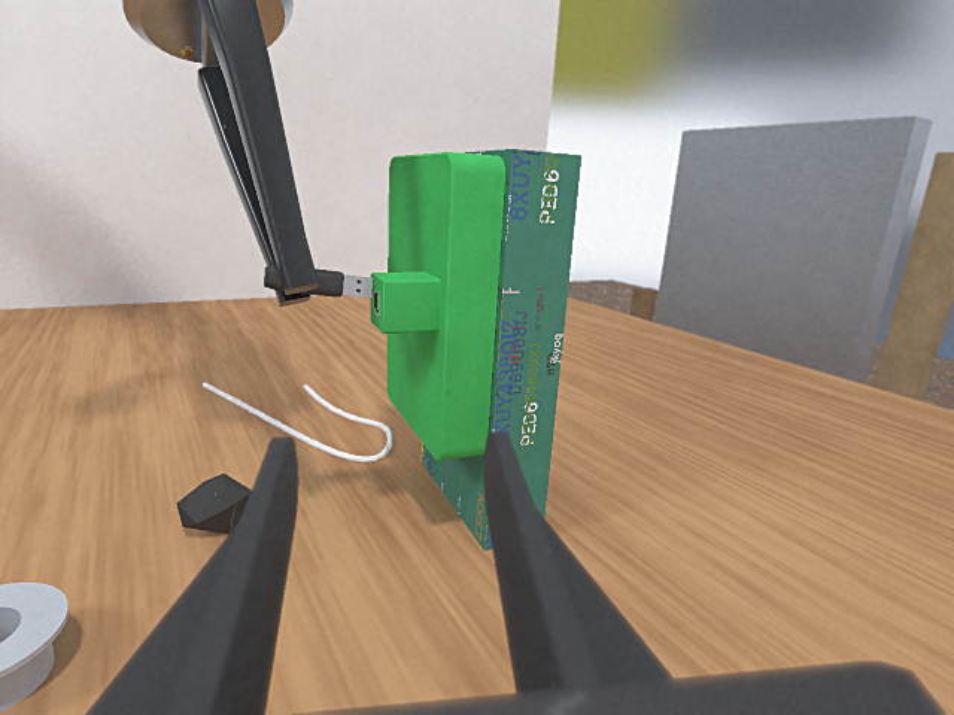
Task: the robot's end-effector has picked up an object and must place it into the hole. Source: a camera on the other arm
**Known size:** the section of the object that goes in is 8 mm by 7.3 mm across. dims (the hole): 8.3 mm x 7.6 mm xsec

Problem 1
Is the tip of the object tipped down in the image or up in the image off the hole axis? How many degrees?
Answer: Down, 7°

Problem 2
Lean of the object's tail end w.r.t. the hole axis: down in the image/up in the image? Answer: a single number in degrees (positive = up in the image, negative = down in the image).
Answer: 7

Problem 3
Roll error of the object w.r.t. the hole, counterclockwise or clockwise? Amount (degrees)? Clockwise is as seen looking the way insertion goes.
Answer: Unclear from this view: somewhere between 9° clockwise and 27° counterclockwise. A closer look or another angle would help.

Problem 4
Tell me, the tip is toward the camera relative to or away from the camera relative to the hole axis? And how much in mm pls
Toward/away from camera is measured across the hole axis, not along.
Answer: Can't tell exactly from this view: somewhere between 1.0 mm away and 12.0 mm away. I'd look again from closer, or from another side.
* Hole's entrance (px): (376, 302)
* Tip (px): (370, 287)
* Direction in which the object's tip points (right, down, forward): [0.91, 0.05, 0.41]
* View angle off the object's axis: 77°
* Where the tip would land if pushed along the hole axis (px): (372, 287)
